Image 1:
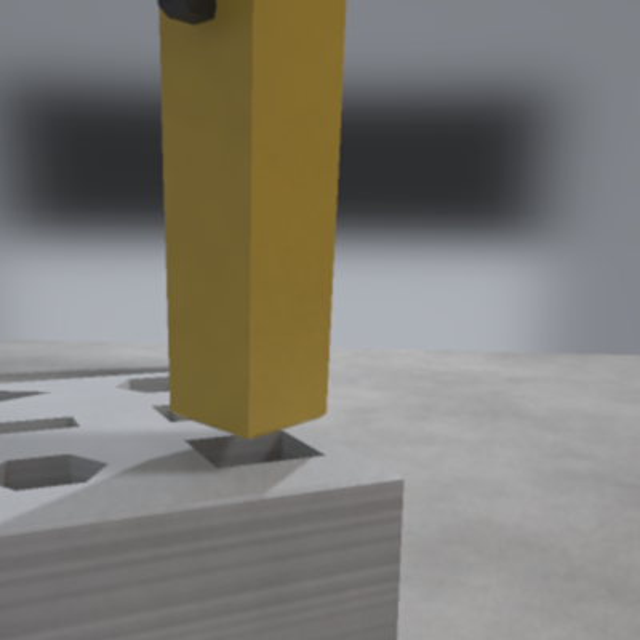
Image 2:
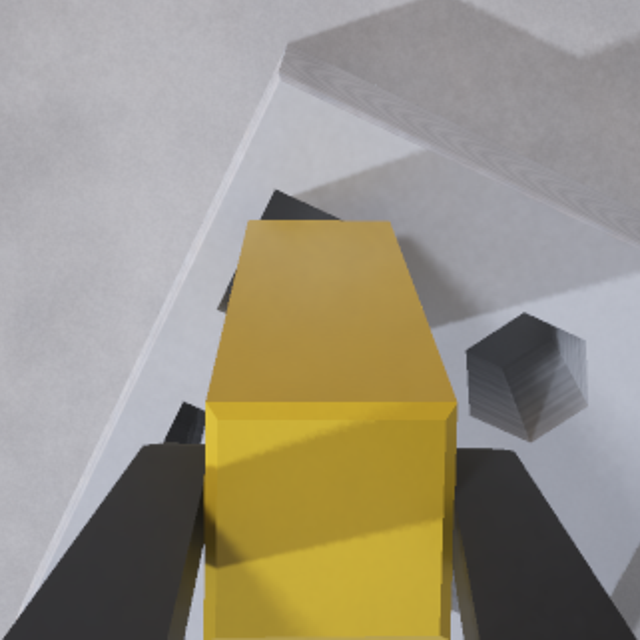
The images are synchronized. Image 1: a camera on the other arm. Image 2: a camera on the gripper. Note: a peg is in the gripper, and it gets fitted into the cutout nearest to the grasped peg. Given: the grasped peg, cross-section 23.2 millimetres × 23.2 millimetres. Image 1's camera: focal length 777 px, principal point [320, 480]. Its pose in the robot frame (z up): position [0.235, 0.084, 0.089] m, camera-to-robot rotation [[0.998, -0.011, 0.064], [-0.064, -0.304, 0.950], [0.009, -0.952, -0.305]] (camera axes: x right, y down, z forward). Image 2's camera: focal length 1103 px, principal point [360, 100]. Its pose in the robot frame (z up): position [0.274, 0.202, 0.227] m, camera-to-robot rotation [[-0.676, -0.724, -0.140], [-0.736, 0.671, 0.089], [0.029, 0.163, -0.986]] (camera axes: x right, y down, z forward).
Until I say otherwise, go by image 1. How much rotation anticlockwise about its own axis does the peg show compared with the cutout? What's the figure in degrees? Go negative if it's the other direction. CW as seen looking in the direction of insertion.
24

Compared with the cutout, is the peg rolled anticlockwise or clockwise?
anticlockwise

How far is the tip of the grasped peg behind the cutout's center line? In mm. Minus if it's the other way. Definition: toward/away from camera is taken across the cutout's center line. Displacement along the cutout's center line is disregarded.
-1.8

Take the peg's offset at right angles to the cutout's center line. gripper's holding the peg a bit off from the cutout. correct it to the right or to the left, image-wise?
to the right

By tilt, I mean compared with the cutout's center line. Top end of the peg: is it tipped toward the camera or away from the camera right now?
toward
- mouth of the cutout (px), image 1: [252, 447]
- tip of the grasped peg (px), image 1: [248, 417]
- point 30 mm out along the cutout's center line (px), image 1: [250, 305]
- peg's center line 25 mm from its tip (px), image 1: [250, 296]
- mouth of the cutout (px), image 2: [308, 278]
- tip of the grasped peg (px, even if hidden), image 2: [317, 287]
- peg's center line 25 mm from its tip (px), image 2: [320, 334]
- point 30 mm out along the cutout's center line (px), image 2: [304, 344]
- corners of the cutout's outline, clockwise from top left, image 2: [274, 188], [399, 246], [340, 365], [216, 309]
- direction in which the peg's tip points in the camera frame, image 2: [-0.05, -0.10, 0.99]
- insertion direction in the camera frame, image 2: [-0.03, -0.16, 0.99]
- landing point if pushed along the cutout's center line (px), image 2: [318, 274]
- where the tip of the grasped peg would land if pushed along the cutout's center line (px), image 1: [249, 449]
